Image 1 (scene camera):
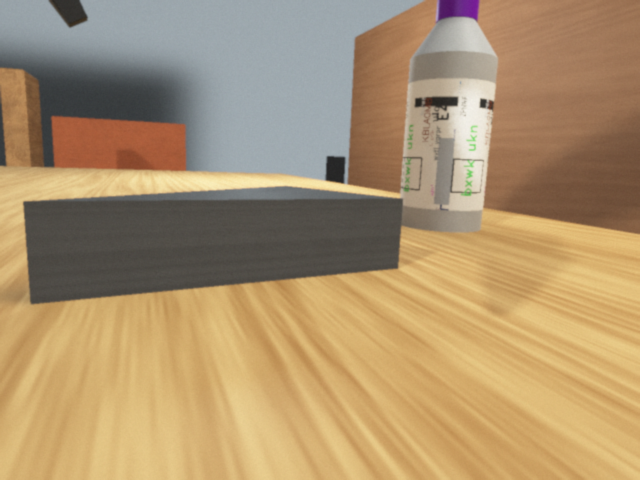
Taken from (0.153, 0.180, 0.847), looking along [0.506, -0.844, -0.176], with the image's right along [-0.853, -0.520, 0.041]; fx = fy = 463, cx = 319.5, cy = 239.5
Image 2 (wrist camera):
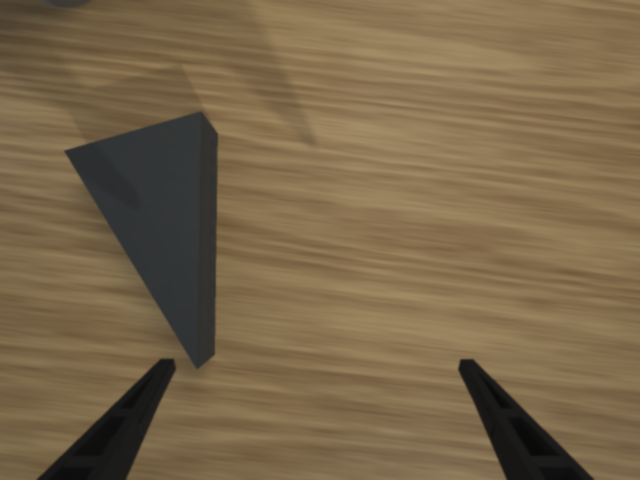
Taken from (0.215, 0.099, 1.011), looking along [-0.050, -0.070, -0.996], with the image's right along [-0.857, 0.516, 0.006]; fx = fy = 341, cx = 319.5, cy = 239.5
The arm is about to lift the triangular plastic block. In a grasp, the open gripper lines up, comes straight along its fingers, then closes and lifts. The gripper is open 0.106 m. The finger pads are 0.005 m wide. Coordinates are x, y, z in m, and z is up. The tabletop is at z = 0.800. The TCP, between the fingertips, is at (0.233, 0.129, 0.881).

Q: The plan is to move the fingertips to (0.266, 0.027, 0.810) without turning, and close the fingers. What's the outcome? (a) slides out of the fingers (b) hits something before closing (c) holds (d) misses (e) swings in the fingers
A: c

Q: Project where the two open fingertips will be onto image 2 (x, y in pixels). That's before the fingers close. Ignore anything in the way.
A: (91, 209) and (269, 210)

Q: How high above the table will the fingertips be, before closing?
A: 0.010 m

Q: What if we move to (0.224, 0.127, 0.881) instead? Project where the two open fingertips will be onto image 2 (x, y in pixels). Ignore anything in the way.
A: (193, 347) and (475, 347)
